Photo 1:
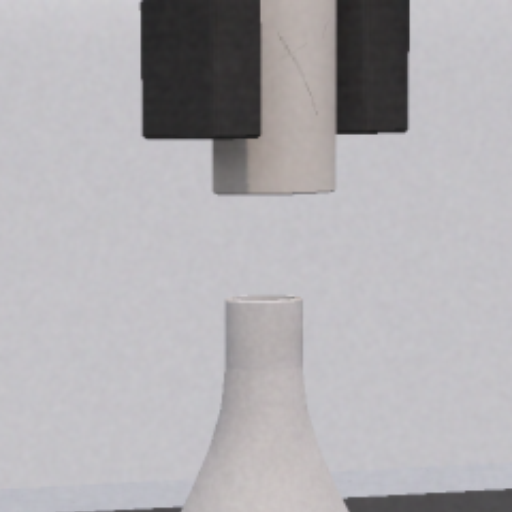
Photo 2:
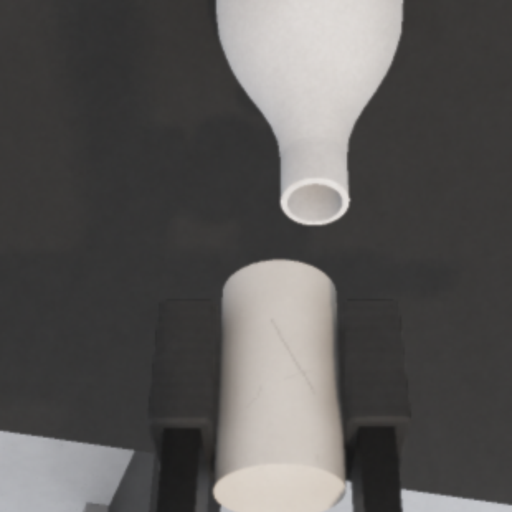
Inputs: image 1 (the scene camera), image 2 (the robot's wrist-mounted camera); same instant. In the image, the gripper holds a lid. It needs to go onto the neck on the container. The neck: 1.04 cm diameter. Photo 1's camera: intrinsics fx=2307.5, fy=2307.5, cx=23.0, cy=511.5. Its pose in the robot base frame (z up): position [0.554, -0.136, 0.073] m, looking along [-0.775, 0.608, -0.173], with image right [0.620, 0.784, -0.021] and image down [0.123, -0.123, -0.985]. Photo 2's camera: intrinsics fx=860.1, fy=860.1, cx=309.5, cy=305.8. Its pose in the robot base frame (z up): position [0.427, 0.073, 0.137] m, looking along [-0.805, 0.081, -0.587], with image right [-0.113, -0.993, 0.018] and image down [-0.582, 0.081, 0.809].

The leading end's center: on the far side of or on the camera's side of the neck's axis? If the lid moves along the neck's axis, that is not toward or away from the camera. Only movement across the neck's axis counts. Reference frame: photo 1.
far side
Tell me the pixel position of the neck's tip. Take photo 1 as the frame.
(263, 298)
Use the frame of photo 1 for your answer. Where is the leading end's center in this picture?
(274, 192)
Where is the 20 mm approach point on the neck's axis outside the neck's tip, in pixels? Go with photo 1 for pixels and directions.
(263, 147)
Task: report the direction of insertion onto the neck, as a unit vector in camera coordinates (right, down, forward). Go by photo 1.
[0.02, 0.98, 0.17]
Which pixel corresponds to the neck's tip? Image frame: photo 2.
(315, 203)
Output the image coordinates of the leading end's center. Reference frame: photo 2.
(279, 294)
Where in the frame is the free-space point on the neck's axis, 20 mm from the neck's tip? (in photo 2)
(318, 309)
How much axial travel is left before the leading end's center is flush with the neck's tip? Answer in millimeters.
14 mm
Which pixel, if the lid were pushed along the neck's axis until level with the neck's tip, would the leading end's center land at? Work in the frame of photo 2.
(279, 224)
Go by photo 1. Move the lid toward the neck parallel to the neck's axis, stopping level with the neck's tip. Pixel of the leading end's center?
(274, 293)
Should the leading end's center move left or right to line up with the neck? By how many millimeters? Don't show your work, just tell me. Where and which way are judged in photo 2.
right, 6 mm
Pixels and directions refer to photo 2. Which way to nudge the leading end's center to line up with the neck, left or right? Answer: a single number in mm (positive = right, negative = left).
6
